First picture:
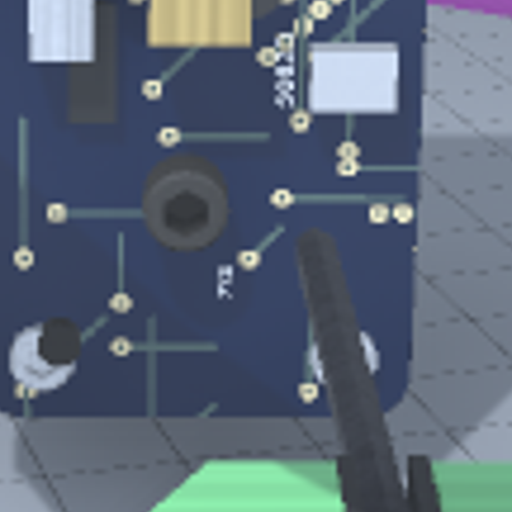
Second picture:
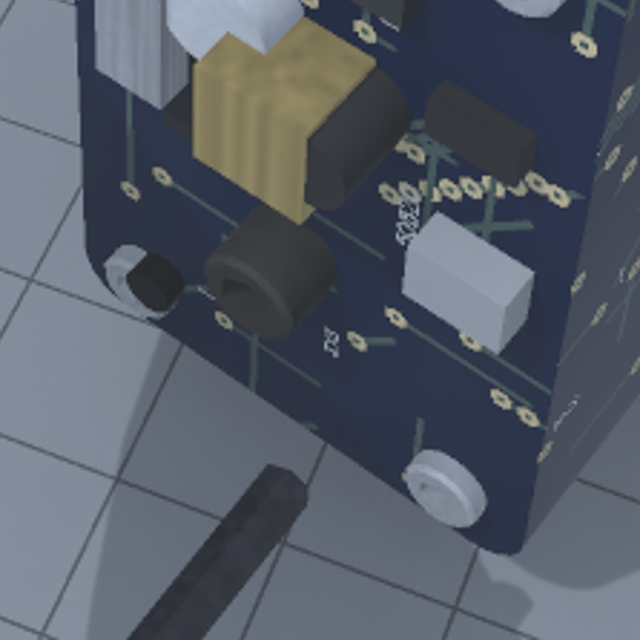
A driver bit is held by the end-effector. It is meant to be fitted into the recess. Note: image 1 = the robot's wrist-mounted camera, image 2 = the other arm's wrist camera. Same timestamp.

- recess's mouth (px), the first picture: x=186, y=214
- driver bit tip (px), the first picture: x=314, y=246
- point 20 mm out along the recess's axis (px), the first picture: x=190, y=309
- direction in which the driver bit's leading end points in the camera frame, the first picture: [-0.02, -0.37, 0.93]
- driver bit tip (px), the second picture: x=289, y=482
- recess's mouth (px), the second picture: x=244, y=301
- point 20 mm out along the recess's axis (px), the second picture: x=25, y=544
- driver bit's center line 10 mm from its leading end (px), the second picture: x=183, y=615
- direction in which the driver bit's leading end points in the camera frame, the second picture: [0.59, -0.58, 0.56]
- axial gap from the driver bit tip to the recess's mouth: 8 mm
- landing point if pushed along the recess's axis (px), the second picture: x=372, y=384
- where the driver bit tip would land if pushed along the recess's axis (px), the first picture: x=307, y=210
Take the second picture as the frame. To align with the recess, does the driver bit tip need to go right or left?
left
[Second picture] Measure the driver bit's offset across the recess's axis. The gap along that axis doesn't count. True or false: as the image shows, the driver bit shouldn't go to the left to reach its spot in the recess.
False
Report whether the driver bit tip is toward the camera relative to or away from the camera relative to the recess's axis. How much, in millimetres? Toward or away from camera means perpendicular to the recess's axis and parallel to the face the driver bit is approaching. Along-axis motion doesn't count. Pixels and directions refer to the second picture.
toward, 3 mm
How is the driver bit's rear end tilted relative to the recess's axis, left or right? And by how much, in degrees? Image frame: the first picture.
right, 2°
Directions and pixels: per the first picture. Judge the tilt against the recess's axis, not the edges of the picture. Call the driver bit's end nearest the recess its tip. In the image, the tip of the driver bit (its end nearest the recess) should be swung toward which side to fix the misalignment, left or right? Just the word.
right
